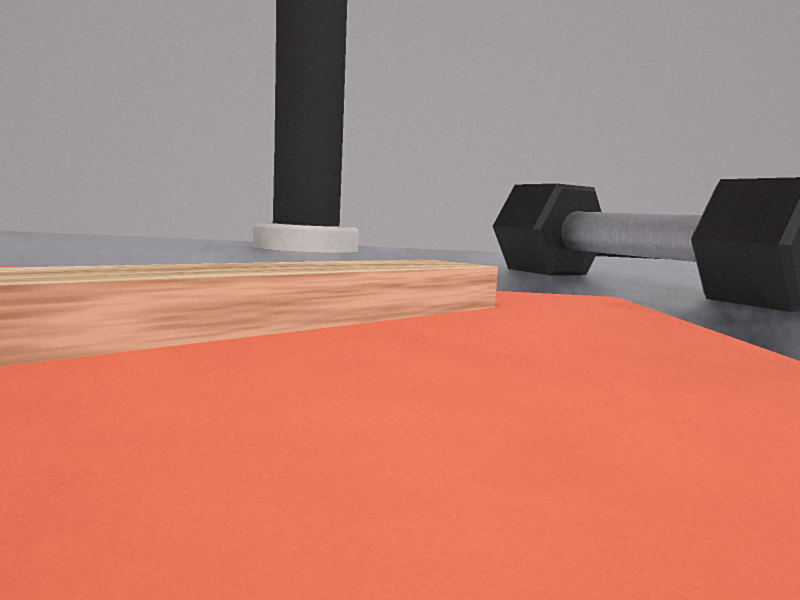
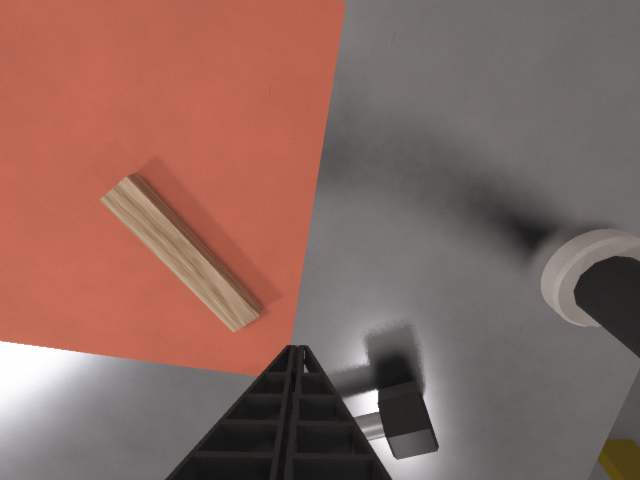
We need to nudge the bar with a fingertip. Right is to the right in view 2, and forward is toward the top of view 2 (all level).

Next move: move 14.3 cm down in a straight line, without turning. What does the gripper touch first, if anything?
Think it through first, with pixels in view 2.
Path of the gripper's tip: [297, 354] to [311, 228]
Height above the table: 16.4 cm to 2.1 cm
Nothing is in the way.
Answer: Nothing
